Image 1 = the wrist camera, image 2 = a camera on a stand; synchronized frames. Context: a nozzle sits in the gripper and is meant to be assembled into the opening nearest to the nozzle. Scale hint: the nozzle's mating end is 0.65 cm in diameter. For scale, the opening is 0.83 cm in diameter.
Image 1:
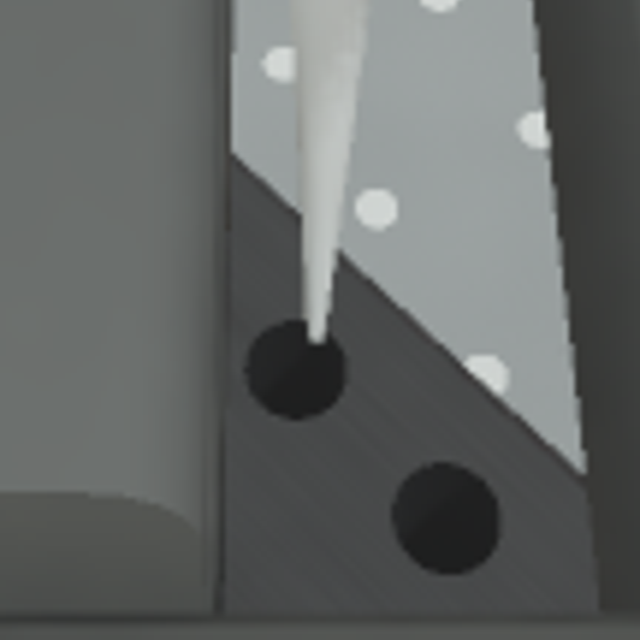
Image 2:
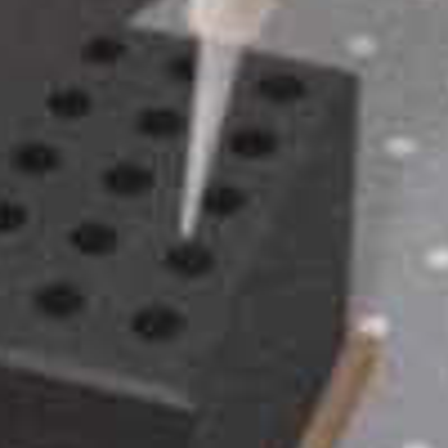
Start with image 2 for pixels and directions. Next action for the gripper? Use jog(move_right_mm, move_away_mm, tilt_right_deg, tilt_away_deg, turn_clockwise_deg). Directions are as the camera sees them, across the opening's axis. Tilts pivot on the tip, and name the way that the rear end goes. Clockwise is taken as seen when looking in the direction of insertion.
jog(0.7, 2.0, -8, -3, 0)
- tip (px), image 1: (315, 334)
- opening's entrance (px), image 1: (295, 369)
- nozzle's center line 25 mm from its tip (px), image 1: (326, 85)
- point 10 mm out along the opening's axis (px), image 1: (297, 293)
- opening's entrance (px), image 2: (190, 260)
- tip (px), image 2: (186, 232)
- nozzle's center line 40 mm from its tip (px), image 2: (226, 19)
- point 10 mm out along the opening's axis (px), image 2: (191, 210)
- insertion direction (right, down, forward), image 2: [0.01, 0.86, 0.51]
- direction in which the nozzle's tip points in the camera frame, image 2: [-0.13, 0.87, 0.47]
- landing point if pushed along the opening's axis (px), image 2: (185, 268)
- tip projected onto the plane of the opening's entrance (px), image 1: (314, 388)
